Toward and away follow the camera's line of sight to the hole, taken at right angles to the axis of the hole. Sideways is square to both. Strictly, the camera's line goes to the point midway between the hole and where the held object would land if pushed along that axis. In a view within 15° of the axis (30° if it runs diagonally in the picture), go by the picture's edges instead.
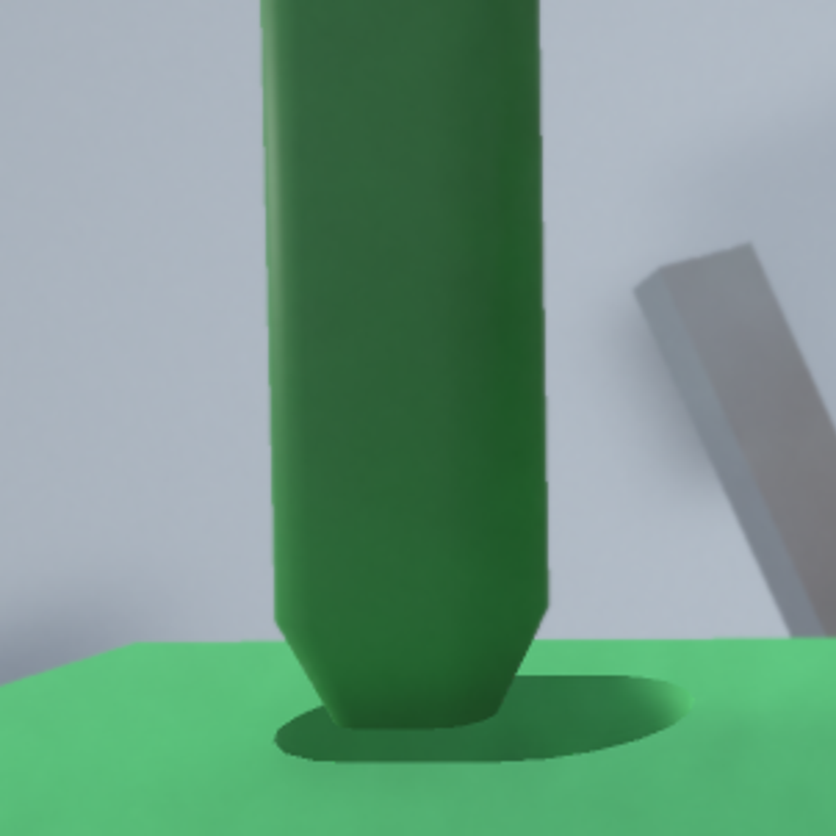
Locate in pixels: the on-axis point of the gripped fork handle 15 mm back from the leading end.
(410, 323)

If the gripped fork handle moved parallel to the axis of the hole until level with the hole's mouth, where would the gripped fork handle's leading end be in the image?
(418, 723)

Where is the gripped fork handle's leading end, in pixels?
(418, 715)

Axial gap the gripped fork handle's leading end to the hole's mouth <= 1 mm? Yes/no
Yes

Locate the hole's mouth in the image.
(494, 713)
